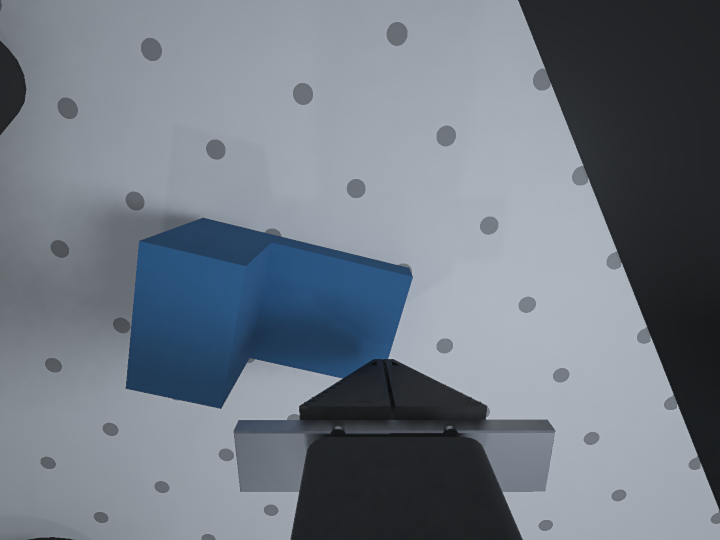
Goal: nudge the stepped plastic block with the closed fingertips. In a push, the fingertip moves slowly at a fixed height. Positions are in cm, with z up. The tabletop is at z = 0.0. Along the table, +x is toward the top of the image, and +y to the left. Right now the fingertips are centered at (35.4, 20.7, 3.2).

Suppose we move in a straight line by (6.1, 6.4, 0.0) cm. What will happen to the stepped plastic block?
It slides, and turns counterclockwise by about 25° (seen from above).

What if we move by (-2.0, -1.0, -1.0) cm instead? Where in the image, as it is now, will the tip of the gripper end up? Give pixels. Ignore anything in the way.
(402, 394)

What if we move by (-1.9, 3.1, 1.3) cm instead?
(312, 423)
